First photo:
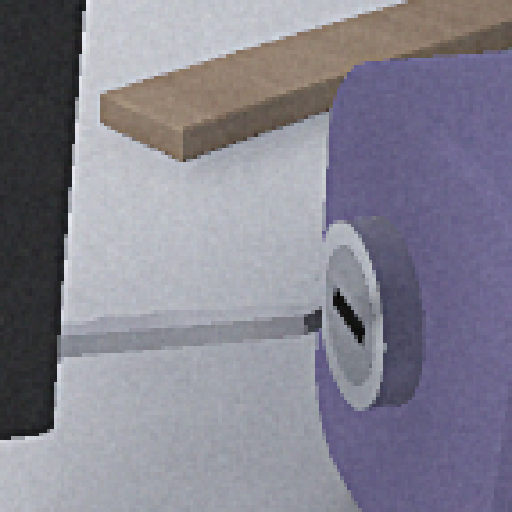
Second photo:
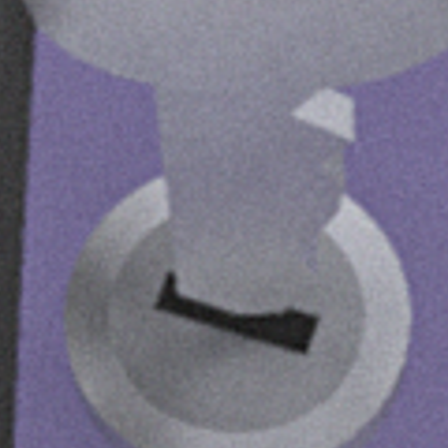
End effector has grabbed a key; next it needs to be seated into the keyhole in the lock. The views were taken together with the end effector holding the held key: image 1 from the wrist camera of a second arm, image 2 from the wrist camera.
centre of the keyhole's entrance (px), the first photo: (349, 315)
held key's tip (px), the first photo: (318, 315)
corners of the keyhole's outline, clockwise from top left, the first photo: (334, 284), (365, 326), (363, 348), (333, 305)
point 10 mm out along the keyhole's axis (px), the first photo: (259, 327)
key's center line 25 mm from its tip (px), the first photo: (86, 335)
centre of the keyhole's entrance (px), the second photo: (236, 313)
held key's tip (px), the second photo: (259, 295)
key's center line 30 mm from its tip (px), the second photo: (256, 36)
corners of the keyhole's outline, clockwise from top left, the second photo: (168, 270), (320, 316), (307, 356), (152, 309)
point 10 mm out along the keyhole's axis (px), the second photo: (234, 240)
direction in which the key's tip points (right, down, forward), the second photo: [-0.01, 0.60, 0.80]
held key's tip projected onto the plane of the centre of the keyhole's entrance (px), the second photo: (259, 315)
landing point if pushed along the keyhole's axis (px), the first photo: (344, 312)
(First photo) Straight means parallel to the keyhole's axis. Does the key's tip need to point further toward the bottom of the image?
No
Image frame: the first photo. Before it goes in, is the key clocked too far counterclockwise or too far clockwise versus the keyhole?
counterclockwise
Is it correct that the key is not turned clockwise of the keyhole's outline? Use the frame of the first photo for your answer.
Yes
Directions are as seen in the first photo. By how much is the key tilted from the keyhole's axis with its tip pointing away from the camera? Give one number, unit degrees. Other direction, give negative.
1
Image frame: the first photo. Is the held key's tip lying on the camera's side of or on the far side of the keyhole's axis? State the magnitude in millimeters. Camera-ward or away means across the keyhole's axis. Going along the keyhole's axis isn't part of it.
far side, 1.3 mm
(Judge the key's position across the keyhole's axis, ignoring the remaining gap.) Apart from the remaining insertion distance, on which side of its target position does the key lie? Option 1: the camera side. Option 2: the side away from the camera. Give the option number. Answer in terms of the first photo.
2
